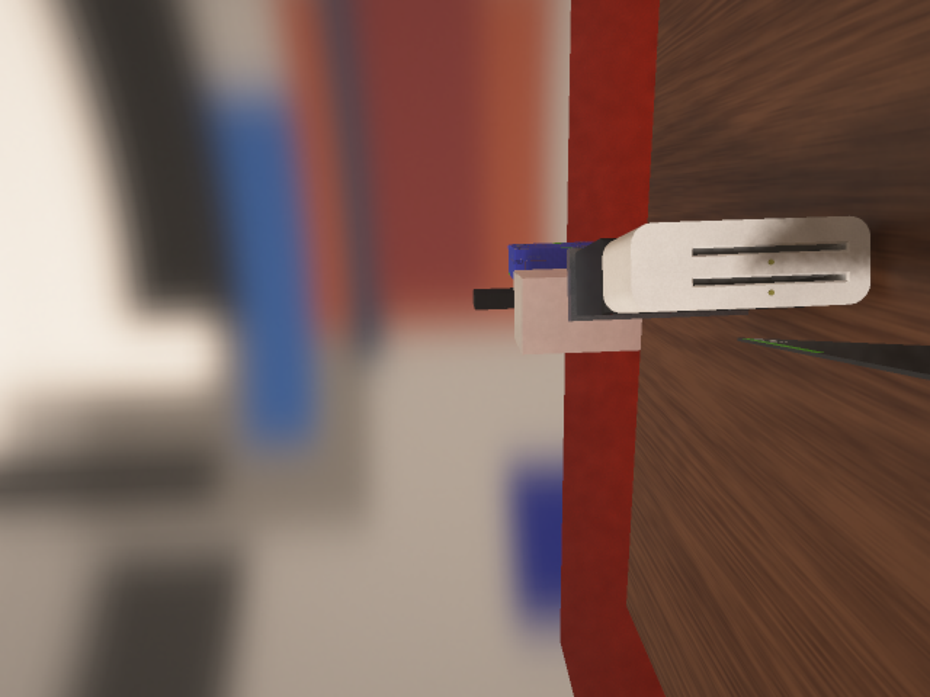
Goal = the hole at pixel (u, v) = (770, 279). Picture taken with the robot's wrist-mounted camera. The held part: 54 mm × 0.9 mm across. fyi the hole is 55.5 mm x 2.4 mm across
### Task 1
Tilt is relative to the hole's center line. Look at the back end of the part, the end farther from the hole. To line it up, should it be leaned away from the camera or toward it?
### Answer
Away
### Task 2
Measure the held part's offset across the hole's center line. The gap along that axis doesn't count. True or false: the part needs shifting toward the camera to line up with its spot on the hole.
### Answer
False
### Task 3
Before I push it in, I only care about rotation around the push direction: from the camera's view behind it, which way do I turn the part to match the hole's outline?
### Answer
Counterclockwise
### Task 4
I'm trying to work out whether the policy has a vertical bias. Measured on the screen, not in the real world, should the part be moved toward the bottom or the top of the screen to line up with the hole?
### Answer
Top
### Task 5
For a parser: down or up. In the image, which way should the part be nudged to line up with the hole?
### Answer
up
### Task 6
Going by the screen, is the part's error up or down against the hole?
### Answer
The error is down on the screen.
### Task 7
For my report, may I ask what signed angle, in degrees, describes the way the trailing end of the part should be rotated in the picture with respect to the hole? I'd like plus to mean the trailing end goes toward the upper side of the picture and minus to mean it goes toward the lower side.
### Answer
+3°
